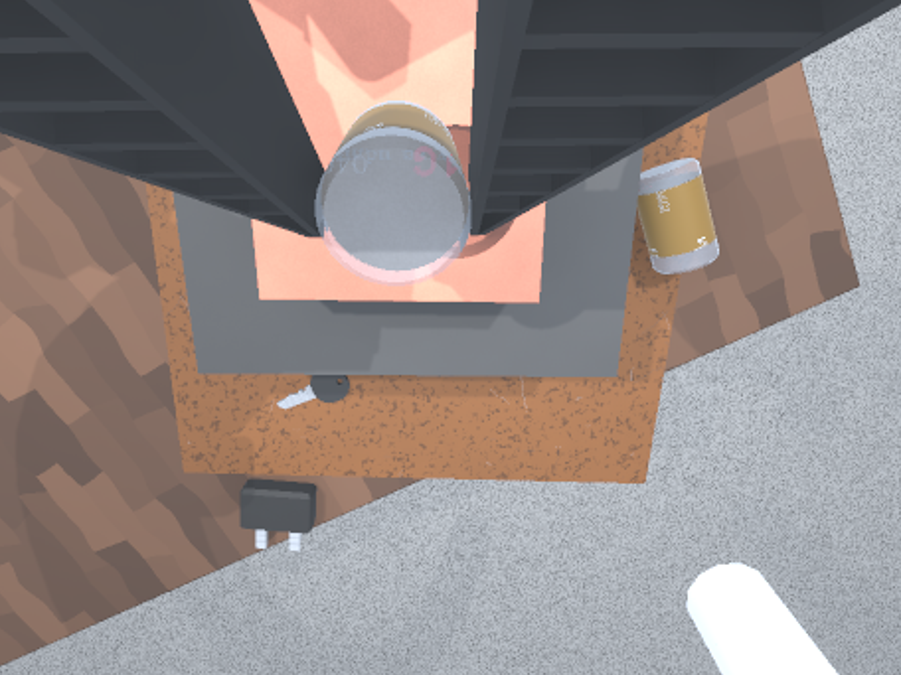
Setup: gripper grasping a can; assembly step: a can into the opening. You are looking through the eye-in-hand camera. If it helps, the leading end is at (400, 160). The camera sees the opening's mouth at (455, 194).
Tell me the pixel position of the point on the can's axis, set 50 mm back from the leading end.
(395, 214)

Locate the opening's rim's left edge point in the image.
(390, 194)

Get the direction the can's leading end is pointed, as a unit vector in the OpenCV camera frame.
[-0.07, -0.51, 0.86]

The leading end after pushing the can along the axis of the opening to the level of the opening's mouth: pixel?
(403, 160)

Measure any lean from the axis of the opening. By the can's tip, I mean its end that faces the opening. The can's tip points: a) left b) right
a

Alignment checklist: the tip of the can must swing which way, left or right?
right

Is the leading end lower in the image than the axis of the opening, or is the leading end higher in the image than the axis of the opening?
higher

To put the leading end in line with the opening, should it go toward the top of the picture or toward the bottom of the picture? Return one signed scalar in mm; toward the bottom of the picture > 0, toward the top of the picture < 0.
+11

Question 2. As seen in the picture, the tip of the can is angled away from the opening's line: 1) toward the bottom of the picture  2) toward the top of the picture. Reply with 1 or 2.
2
